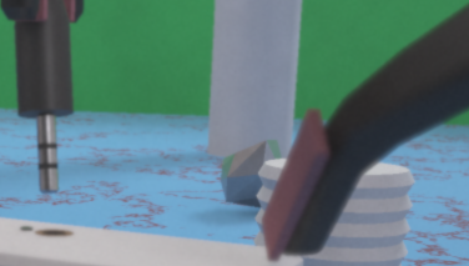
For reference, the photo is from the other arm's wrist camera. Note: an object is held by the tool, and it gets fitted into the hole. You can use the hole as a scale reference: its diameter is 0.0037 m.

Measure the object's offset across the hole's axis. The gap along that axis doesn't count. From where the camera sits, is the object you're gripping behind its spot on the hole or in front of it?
Behind
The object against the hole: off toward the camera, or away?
away
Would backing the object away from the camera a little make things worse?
Yes
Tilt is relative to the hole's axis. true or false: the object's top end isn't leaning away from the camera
false
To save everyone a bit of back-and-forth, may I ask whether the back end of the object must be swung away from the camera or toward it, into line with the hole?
Toward
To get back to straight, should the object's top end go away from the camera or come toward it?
Toward
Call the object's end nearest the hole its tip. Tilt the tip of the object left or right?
Left
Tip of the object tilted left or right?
Right
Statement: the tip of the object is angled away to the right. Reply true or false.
true
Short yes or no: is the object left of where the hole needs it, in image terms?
Yes
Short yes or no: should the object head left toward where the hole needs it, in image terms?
No
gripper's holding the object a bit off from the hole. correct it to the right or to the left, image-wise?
to the right
